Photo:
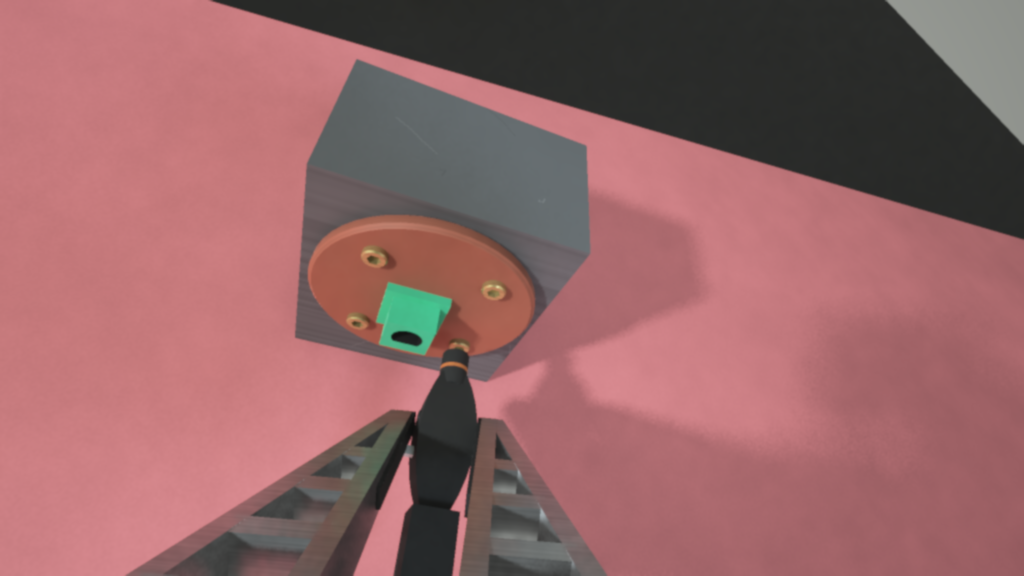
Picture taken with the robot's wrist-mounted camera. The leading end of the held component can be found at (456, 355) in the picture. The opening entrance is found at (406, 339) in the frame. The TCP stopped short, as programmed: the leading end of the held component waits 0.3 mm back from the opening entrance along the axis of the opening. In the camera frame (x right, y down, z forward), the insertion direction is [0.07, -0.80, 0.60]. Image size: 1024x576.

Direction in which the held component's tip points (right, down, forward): [0.06, -0.77, 0.63]
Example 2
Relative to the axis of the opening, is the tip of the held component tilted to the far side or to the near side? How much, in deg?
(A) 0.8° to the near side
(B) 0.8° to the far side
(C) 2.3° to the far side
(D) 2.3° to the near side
C
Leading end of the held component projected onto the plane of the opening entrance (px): (456, 354)
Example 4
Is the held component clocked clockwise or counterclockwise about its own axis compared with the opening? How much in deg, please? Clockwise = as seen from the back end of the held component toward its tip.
Counterclockwise, 0.3°
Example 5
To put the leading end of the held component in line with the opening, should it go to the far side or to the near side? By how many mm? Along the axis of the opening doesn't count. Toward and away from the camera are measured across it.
Near side, 3.3 mm
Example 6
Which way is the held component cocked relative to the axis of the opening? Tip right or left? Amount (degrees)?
Right, 0.3°
